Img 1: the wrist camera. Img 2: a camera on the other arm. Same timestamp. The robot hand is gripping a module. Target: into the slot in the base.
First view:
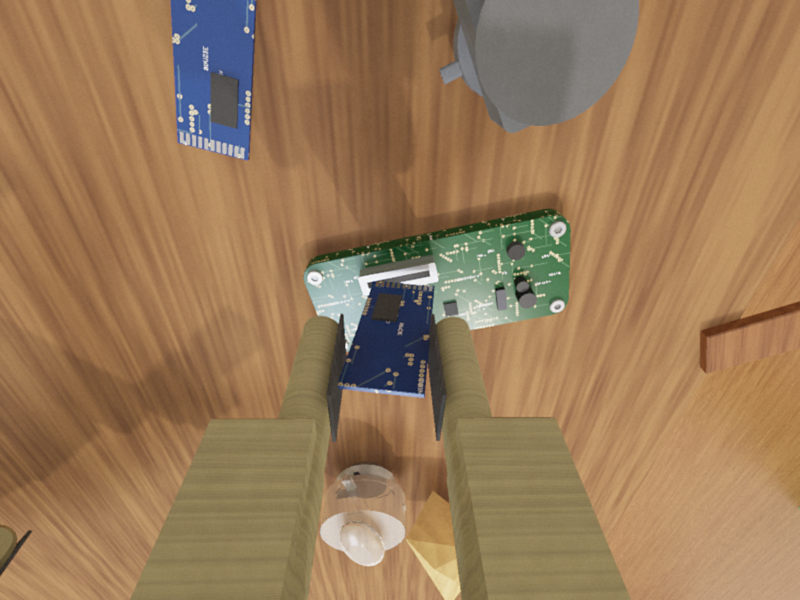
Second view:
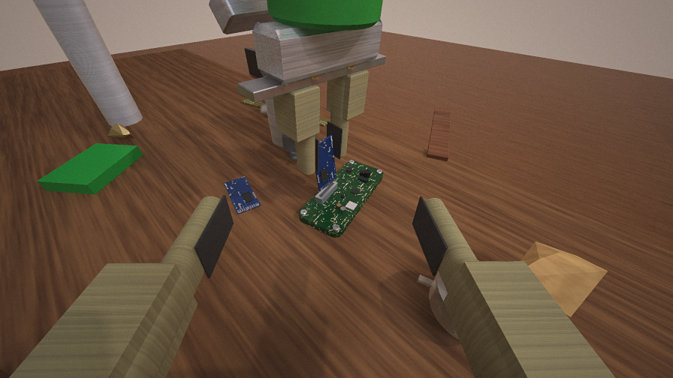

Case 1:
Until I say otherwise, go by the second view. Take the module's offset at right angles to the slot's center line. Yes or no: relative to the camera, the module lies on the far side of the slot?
Yes
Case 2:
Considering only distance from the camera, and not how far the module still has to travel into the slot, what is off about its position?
It is too far from the camera
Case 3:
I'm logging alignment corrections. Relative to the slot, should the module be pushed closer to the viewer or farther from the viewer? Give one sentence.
It should be pushed closer to the viewer.
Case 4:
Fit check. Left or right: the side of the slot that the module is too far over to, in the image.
Right
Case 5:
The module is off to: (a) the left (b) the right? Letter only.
b
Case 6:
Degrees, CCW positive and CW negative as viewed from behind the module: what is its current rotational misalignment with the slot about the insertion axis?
-14°
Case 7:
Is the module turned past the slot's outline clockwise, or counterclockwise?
clockwise
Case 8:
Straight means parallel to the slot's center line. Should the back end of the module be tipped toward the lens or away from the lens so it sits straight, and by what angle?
Away from the lens, 6°
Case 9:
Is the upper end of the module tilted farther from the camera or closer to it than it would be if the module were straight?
closer
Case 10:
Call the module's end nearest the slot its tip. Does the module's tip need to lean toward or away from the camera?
It needs to lean toward the camera.
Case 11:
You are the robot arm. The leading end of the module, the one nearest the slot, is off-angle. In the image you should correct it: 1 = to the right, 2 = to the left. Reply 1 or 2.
2
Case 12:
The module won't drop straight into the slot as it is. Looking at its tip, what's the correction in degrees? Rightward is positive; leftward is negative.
-5°
